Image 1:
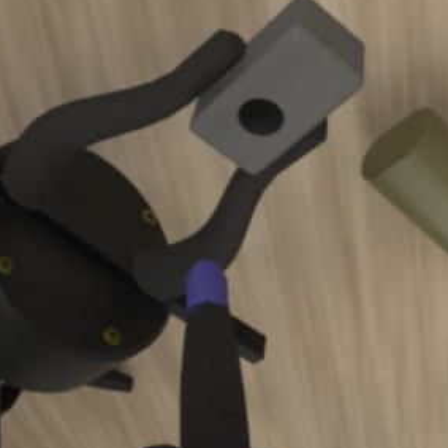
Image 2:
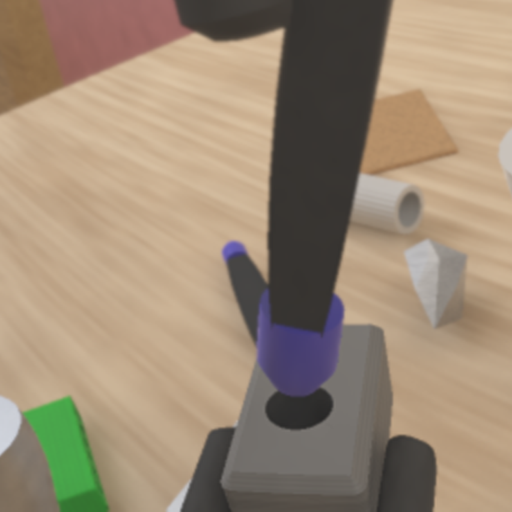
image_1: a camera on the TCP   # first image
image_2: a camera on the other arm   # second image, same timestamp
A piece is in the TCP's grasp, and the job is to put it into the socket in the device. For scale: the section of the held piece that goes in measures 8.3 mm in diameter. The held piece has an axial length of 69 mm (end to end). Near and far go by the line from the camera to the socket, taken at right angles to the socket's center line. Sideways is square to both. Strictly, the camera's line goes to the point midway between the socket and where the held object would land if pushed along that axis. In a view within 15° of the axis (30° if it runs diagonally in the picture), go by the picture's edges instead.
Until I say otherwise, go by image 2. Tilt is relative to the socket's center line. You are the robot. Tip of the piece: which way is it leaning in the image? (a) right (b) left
b

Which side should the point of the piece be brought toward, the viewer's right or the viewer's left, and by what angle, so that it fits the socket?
The viewer's right, 13°

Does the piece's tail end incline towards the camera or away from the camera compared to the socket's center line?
Towards

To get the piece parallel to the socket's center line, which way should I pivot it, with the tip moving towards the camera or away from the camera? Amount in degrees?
Towards, 6 degrees

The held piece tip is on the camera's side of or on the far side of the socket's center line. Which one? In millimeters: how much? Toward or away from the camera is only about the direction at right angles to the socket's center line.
Camera's side, 22 mm

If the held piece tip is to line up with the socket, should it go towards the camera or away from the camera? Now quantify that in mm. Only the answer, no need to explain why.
Away, 22 mm

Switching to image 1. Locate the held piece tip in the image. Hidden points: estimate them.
(206, 267)

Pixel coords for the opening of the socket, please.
(260, 117)

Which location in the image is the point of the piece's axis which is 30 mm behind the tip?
(212, 407)

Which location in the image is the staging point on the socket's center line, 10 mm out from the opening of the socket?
(254, 147)

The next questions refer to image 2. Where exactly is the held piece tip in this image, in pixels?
(294, 378)

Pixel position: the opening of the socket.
(299, 406)

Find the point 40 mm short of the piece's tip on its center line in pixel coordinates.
(340, 23)

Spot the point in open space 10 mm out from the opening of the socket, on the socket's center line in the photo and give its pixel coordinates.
(286, 352)

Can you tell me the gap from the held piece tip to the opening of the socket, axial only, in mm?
24 mm

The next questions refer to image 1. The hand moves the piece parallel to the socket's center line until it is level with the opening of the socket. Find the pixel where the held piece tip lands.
(224, 187)
